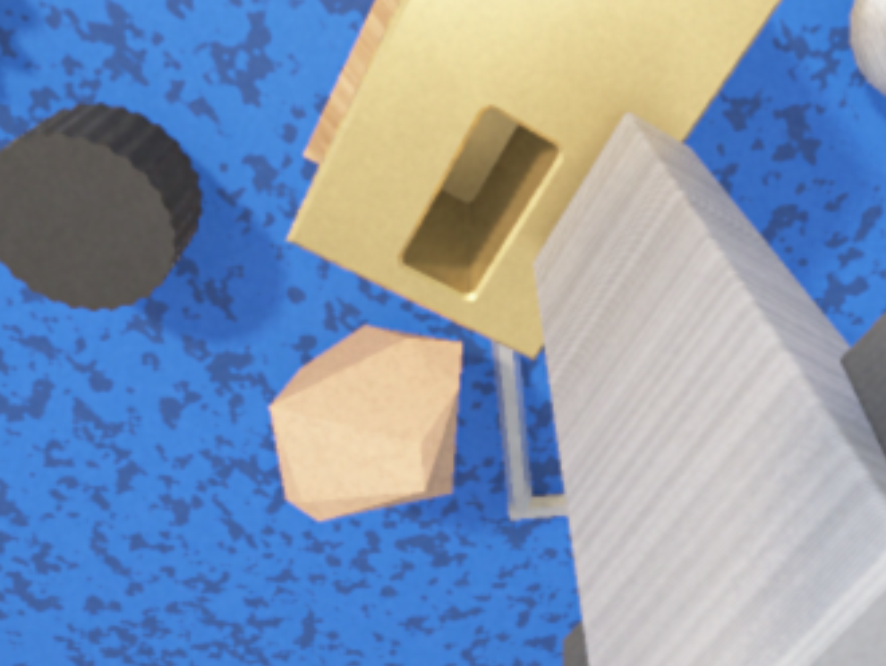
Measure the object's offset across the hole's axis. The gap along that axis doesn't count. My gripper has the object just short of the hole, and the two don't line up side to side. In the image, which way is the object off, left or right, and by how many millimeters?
Right, 27.0 mm
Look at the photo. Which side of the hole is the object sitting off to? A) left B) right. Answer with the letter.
B
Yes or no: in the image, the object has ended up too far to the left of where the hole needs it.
No
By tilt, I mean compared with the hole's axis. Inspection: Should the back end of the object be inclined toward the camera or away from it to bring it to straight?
The back end should be inclined 2.9° away from the camera.
